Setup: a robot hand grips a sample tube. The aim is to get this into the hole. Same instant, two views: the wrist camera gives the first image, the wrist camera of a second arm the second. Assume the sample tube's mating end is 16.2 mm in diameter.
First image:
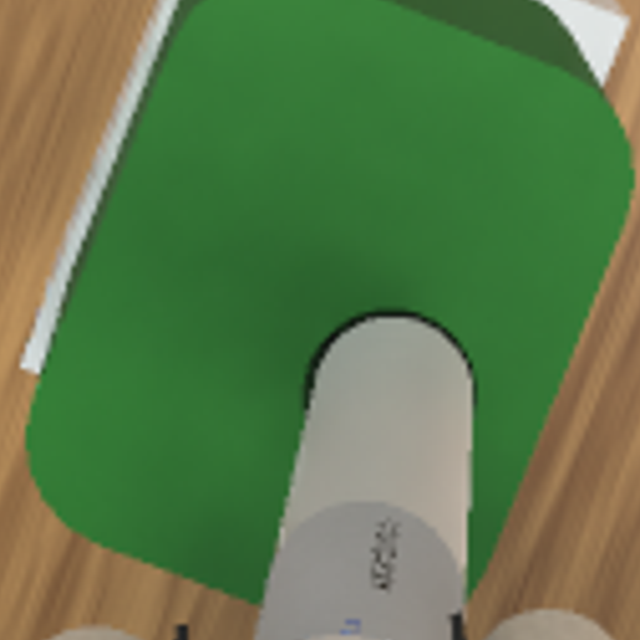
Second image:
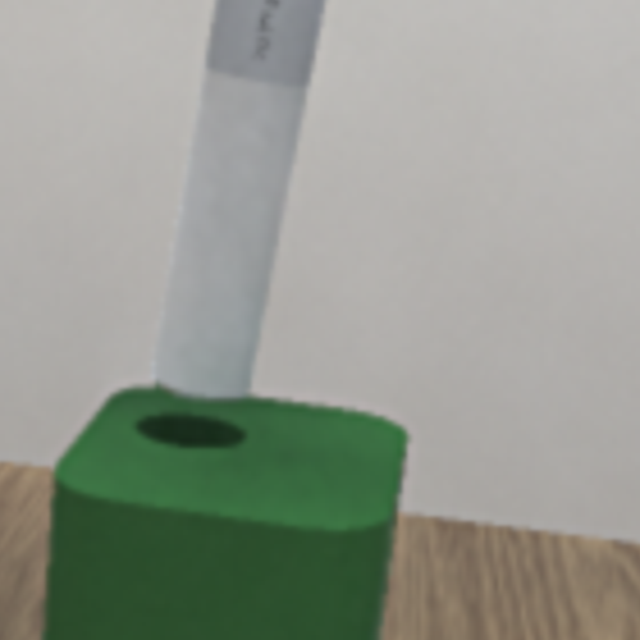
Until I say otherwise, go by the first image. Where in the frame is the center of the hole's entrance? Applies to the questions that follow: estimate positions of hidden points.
(389, 396)
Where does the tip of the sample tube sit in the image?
(394, 392)
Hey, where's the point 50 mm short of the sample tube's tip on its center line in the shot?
(365, 601)
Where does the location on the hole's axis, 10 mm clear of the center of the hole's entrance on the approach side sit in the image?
(393, 430)
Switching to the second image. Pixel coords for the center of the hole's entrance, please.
(190, 431)
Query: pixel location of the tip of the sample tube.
(198, 388)
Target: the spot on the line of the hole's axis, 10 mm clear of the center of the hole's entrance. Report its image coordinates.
(196, 372)
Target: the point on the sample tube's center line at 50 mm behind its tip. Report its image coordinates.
(257, 73)
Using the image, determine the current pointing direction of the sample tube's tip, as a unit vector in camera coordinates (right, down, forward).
[-0.18, 0.92, 0.34]
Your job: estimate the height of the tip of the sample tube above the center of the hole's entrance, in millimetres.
8.2 mm
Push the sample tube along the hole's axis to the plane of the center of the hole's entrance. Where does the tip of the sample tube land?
(194, 437)
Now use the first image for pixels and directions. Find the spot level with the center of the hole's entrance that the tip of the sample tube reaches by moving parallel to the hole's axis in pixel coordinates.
(390, 366)
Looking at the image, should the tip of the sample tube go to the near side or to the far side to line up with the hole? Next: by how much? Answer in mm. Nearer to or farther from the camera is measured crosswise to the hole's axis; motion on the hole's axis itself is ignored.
far side, 3.1 mm
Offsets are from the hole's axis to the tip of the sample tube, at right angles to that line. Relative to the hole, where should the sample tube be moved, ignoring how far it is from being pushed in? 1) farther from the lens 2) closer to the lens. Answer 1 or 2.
1
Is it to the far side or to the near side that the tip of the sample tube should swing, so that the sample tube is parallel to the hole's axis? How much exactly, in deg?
near side, 1°
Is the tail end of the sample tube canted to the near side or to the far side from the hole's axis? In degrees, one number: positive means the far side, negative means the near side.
-1
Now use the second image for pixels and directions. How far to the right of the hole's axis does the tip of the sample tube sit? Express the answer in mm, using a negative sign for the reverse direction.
0.6
